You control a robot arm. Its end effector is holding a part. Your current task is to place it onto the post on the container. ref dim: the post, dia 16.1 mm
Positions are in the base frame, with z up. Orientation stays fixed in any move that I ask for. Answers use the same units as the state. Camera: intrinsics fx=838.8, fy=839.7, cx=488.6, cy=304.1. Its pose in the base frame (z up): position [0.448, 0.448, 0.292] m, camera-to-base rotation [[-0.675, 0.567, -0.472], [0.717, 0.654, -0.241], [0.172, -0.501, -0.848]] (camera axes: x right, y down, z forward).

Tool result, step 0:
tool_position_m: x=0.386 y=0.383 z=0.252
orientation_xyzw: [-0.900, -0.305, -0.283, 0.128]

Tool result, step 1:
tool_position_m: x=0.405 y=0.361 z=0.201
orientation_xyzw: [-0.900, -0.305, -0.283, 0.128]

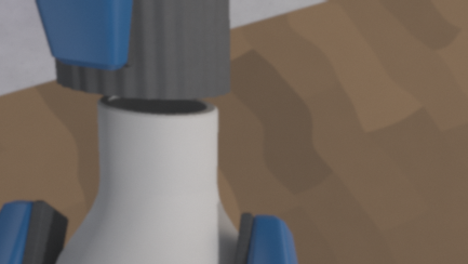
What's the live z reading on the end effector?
0.201
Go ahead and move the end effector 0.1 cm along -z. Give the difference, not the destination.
x=0.000 y=0.000 z=-0.001
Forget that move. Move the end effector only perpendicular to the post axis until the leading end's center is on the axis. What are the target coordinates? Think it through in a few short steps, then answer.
Now at x=0.405 y=0.361 z=0.201
Move by x=-0.001 y=0.002 z=0.001
x: 0.405 - 0.001 = 0.404
y: 0.361 + 0.002 = 0.363
z: 0.201 + 0.001 = 0.202
Final answer: x=0.404 y=0.363 z=0.202
